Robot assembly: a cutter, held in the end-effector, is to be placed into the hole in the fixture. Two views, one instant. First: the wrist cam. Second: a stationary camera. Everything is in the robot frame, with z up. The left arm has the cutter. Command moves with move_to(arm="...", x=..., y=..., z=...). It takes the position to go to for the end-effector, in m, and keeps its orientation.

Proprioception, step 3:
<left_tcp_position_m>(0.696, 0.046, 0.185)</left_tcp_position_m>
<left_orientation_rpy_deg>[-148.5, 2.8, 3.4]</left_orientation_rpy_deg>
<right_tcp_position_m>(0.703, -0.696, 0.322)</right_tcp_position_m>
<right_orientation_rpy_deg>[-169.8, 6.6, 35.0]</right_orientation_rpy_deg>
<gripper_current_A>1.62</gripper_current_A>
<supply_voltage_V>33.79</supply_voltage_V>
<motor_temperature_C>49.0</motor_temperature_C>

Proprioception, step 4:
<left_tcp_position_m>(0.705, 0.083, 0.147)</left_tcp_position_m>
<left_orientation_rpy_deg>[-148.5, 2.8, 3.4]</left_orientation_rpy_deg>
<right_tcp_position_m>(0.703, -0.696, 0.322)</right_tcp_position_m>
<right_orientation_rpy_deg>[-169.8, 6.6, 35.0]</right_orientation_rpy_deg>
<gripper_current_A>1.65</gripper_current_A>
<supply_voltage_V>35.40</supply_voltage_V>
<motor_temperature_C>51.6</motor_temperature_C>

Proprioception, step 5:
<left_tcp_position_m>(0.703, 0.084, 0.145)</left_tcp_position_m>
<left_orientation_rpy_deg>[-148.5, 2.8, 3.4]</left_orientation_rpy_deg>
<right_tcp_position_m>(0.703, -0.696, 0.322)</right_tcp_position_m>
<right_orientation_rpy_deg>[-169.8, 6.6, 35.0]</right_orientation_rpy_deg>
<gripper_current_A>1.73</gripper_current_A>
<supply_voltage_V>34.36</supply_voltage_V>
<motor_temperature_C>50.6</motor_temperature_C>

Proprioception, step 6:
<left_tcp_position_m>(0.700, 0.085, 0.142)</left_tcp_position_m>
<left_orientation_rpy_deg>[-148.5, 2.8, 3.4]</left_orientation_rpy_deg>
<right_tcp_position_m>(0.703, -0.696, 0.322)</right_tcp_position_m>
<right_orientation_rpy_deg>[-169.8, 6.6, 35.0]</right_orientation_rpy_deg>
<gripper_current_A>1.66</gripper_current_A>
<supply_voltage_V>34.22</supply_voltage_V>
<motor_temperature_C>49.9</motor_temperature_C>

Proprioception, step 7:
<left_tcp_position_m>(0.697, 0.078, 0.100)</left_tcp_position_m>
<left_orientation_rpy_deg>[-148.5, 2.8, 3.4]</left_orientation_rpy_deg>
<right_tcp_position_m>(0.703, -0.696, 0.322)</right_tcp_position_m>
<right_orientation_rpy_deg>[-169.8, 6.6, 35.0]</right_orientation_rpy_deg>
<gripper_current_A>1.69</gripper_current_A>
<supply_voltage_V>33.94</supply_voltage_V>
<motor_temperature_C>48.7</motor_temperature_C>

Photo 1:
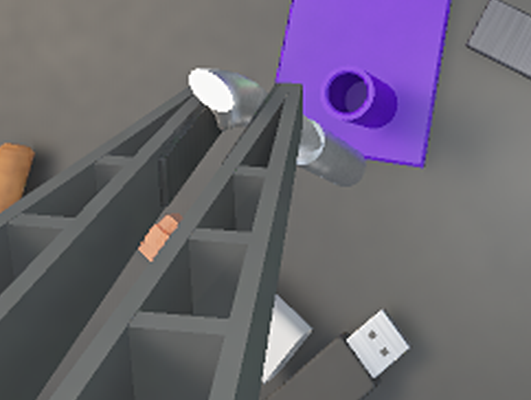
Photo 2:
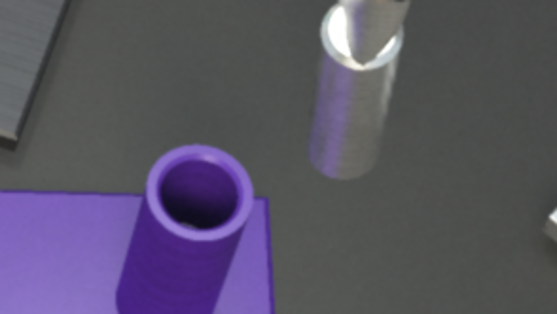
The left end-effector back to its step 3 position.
move_to(arm="left", x=0.696, y=0.046, z=0.185)

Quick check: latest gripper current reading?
1.69 A

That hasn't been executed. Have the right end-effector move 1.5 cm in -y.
move_to(arm="right", x=0.703, y=-0.711, z=0.322)
